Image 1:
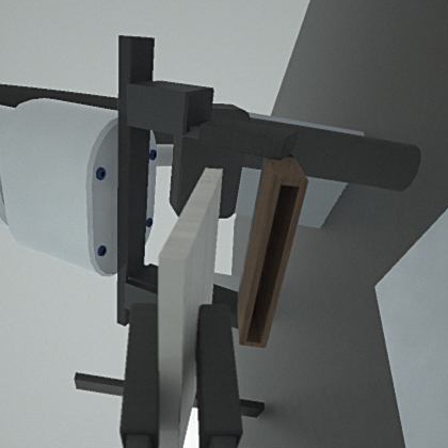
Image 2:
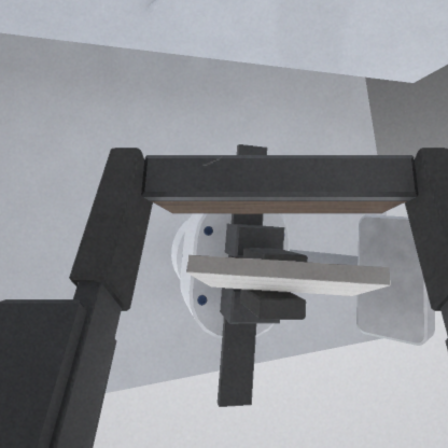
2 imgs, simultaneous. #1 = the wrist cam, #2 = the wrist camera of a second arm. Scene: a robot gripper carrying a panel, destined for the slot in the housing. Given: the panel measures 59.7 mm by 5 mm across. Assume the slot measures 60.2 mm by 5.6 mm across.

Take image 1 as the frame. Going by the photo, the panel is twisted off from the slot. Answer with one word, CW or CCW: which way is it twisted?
CCW
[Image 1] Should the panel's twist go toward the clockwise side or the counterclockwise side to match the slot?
clockwise
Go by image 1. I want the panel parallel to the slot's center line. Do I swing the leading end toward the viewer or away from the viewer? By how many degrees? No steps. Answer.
Toward, 1.4 degrees
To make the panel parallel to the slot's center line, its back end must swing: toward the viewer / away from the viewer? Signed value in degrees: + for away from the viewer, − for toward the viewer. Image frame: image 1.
1.4
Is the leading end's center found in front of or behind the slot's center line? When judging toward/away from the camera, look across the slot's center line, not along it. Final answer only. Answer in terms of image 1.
In front
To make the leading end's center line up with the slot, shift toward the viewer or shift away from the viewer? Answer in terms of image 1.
Away
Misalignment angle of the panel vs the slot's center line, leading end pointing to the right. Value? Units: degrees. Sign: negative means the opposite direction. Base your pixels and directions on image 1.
6.0
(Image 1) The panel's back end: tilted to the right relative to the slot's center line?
No
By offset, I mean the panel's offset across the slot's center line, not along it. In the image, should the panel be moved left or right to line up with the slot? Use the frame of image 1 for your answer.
Right
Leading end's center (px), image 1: [207, 258]
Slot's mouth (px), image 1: [269, 273]
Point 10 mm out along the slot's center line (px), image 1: [272, 288]
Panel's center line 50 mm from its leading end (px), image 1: [178, 354]
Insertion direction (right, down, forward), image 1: [0.11, -0.52, 0.85]
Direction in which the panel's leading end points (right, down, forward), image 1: [0.21, -0.50, 0.84]
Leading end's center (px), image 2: [288, 269]
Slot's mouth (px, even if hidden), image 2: [276, 197]
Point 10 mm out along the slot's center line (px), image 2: [276, 202]
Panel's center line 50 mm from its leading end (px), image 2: [282, 283]
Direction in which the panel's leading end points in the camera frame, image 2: [0.00, -0.43, -0.90]
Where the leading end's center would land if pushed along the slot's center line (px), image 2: [288, 269]
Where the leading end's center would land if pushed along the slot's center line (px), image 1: [207, 257]
